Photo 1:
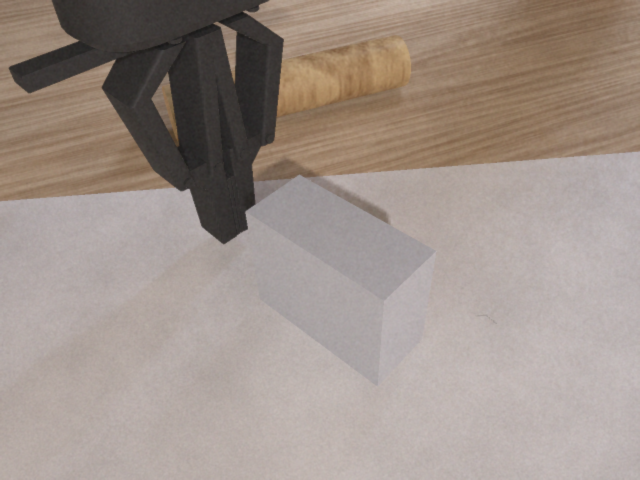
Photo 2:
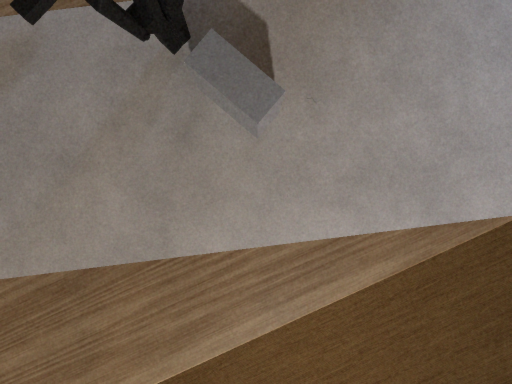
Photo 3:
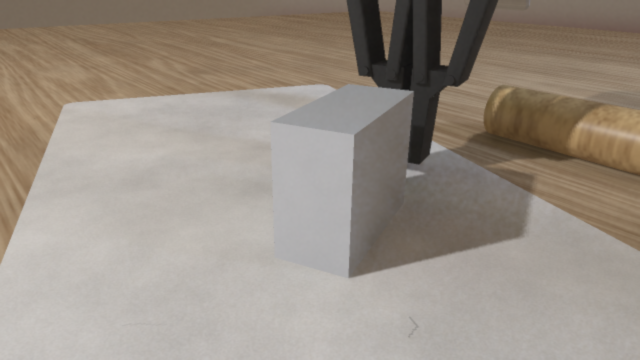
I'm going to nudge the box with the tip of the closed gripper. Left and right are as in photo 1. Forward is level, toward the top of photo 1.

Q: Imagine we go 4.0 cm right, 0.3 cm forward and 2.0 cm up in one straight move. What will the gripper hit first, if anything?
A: Nothing
